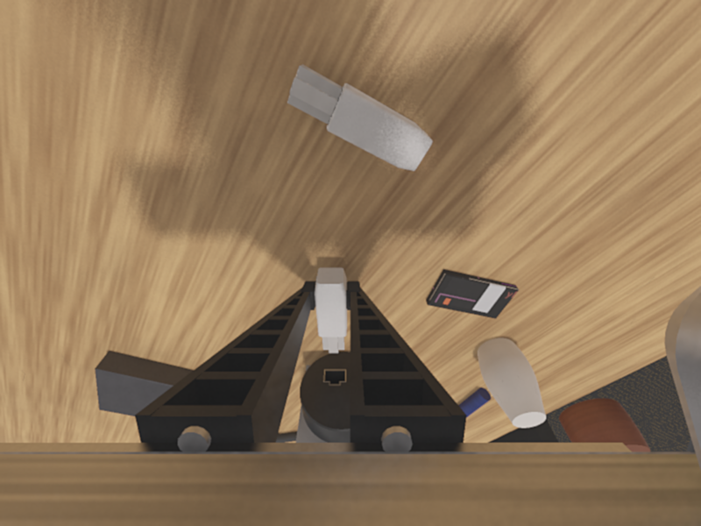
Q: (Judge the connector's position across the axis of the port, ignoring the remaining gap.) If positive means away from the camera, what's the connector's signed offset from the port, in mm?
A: +3.7 mm

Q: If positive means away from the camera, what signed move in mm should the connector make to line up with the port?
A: -3.7 mm
